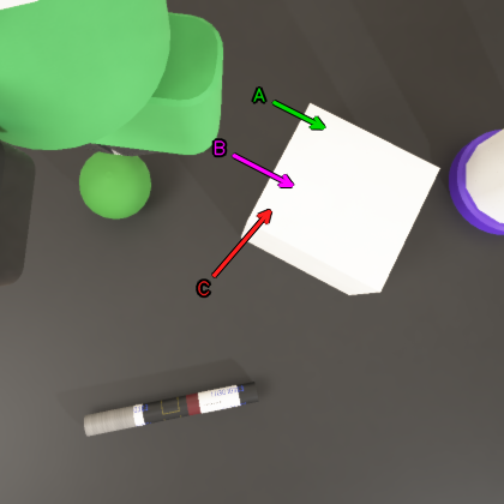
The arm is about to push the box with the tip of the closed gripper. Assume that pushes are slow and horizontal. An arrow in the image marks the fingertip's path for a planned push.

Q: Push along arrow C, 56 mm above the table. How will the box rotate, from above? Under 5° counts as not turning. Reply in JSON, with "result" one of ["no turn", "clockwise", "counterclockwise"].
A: {"result": "clockwise"}
